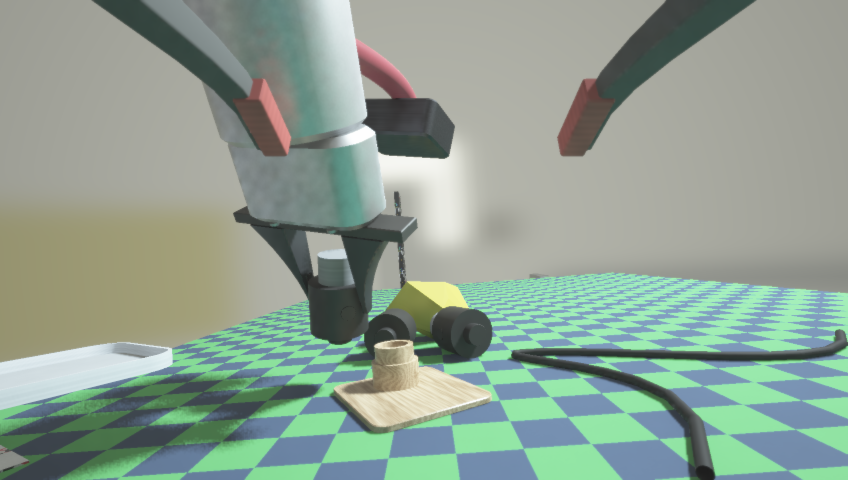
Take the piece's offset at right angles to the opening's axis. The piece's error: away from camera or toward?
Away from the camera.
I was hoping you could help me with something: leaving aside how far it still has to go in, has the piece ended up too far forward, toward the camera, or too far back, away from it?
back
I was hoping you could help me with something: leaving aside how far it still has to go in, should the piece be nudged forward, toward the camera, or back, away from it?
forward
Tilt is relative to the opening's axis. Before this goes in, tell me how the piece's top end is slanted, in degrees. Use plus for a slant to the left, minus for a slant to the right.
-2.8°
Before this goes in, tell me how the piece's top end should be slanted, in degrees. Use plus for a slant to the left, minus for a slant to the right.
+2.8°
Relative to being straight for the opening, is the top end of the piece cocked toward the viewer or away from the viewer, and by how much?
Toward the viewer, 15.7°
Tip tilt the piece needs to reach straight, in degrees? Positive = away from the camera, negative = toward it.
-15.7°
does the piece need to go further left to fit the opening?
no
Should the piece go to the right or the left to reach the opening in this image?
The right
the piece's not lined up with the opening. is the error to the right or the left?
to the left
